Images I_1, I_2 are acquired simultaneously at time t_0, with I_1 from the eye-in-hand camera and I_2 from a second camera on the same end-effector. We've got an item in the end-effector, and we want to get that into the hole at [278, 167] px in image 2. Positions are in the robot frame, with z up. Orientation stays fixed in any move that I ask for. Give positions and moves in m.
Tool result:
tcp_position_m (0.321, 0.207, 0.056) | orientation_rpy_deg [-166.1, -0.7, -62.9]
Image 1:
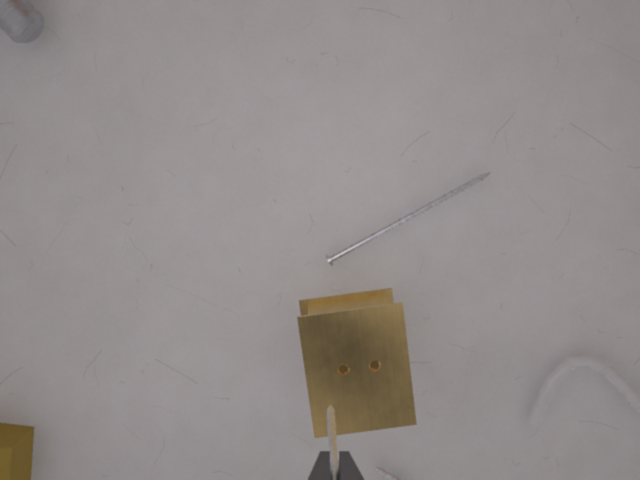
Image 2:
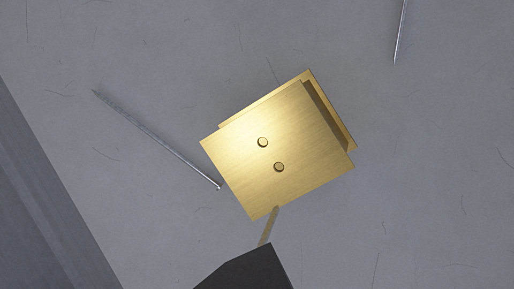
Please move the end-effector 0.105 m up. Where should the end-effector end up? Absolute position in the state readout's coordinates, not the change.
(0.321, 0.207, 0.161)
